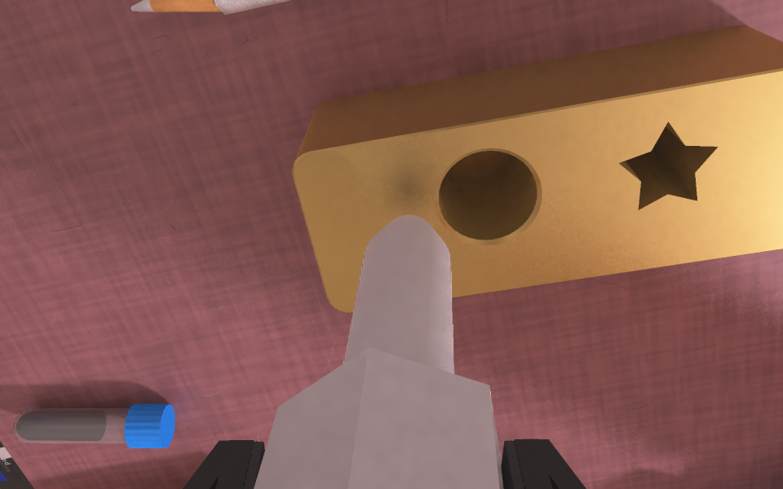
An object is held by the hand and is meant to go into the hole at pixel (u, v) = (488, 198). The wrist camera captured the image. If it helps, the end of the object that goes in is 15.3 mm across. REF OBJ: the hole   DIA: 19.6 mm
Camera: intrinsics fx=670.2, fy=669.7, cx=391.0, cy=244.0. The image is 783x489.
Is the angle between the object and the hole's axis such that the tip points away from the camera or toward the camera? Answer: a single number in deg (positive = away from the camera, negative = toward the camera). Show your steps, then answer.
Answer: Tip at (409, 236)
50 mm back along its center line: (393, 433)
If it were straight, that would be at (410, 430)
The difference has a component of 1.4 px away from the camera
At about 6.12 px/mm, that's 1.4 / 6.12 = 0.2 mm
Its tail end leans asin(0.2 / 50) = 0° that way
Answer: 0

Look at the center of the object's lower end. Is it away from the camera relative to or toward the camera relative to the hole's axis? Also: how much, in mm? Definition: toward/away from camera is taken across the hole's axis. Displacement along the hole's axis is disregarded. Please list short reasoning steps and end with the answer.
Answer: Tip at (409, 236), hole at (488, 198)
Gap along the axis ≈ 10.5 mm
Pushed straight in, it lands at (409, 212)
Its miss has a component of 3.4 px away from the camera
Scale that way ≈ 4.52 px/mm
Offset = 3.4 / 4.52 = 0.8 mm
Answer: away, 0.8 mm

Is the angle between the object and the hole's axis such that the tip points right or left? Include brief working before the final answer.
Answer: Tip at (409, 236)
50 mm back along its center line: (393, 433)
If it were straight, that would be at (410, 430)
The difference has a component of 17.1 px left
At about 8.15 px/mm, that's 17.1 / 8.15 = 2.1 mm
Its tail end leans asin(2.1 / 50) = 2° that way, so its tip points right
Answer: right

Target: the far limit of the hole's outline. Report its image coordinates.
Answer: (492, 241)

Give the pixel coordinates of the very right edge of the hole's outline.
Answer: (537, 192)

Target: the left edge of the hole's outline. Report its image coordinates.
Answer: (439, 205)

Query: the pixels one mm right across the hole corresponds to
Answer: 5.1

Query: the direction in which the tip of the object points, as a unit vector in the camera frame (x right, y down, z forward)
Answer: [0.06, -0.49, 0.87]
